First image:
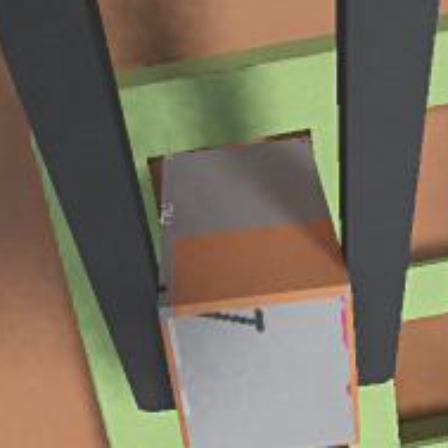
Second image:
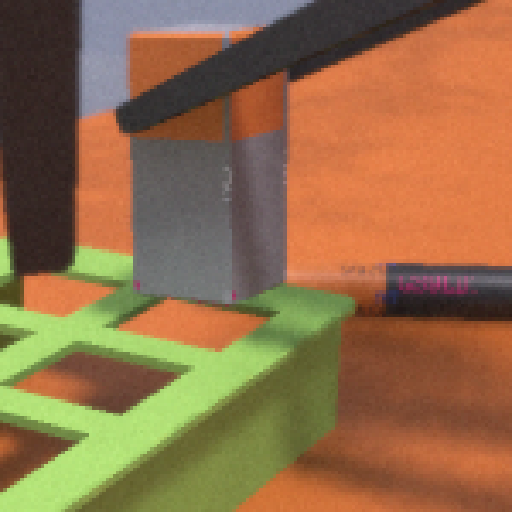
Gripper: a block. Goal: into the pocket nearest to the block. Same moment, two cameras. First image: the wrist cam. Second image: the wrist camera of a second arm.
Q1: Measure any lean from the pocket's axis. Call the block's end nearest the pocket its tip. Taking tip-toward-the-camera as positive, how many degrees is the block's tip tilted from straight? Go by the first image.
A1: 4 degrees
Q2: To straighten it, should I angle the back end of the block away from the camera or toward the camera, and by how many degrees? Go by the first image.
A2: Toward the camera, 4 degrees
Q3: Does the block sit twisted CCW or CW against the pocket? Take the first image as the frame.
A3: It sits twisted 2° CW.
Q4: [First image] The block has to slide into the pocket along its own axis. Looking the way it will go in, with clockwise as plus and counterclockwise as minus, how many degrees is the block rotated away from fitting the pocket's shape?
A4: +2°
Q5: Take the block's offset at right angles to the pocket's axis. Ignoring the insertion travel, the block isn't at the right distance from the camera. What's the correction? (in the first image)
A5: Move it farther from the camera.
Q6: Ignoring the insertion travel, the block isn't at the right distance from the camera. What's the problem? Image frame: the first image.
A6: It's too close to the camera.
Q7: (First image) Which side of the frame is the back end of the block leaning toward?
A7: Left
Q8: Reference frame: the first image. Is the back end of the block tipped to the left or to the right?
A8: left
